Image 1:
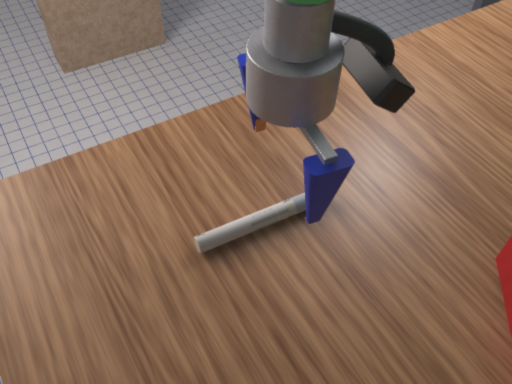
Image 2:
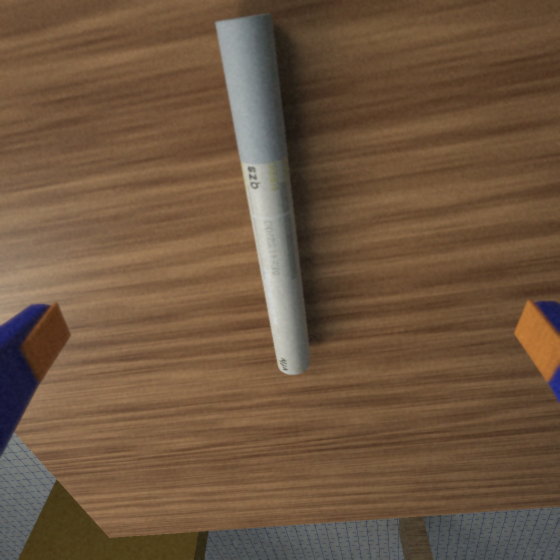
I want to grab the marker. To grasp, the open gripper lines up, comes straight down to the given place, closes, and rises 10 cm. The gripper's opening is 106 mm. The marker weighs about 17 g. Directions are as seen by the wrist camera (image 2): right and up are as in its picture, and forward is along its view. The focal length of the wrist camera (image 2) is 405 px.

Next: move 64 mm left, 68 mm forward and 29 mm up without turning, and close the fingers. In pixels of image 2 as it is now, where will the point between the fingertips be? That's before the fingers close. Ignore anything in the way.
(124, 228)

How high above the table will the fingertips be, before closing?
2 mm

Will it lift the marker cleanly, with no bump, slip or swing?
No
